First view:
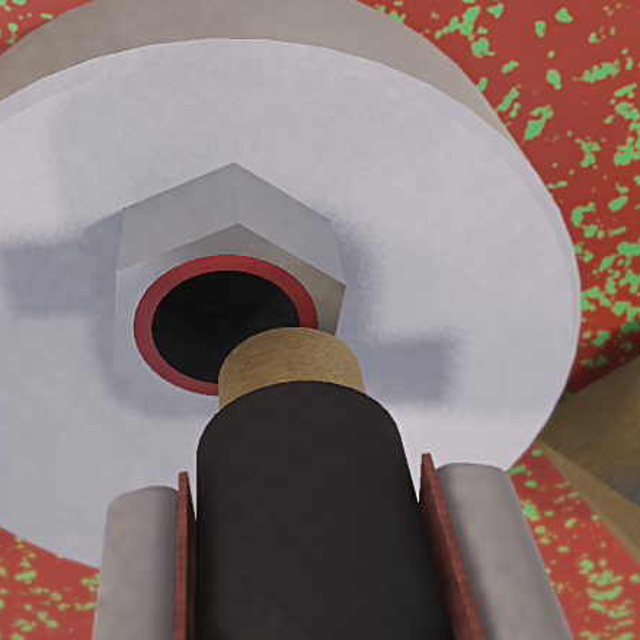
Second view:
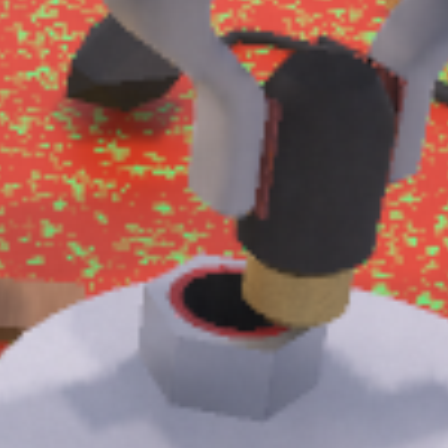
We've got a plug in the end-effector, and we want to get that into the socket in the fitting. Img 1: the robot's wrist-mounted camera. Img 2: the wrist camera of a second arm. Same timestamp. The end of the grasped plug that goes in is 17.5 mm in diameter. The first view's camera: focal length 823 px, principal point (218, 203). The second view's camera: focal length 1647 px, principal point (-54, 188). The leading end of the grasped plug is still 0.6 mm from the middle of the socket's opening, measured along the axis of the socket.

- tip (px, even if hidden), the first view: (287, 366)
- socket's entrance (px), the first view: (225, 329)
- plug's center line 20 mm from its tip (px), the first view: (304, 500)
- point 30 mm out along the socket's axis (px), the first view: (234, 548)
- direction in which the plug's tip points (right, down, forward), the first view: [-0.02, -0.53, 0.85]
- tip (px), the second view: (293, 308)
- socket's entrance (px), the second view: (235, 300)
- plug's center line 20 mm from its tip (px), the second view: (309, 204)
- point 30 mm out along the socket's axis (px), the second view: (256, 143)
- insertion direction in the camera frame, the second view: [-0.02, 0.87, 0.49]
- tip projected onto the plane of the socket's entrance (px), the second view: (292, 311)
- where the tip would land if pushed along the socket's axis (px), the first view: (287, 363)
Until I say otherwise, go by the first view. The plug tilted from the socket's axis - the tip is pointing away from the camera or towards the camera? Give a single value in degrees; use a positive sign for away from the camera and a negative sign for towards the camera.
0
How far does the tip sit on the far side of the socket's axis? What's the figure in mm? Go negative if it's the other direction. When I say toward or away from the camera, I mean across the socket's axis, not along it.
6
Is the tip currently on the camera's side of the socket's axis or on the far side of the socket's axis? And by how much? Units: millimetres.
6 mm to the far side
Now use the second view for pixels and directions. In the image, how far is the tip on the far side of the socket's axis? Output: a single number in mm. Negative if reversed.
-1
